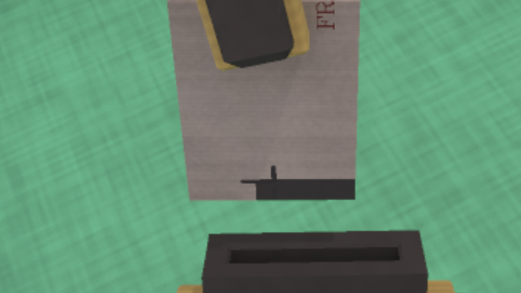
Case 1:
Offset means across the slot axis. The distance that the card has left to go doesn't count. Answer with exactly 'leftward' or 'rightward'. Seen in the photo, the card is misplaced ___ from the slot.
leftward
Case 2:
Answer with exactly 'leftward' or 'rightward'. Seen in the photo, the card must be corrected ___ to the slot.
rightward
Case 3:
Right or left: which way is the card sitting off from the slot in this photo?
left
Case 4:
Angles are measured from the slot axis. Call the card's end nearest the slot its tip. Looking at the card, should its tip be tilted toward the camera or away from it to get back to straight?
toward
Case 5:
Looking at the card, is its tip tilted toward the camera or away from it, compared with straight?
away
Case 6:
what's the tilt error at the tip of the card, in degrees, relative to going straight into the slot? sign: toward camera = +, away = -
-6°
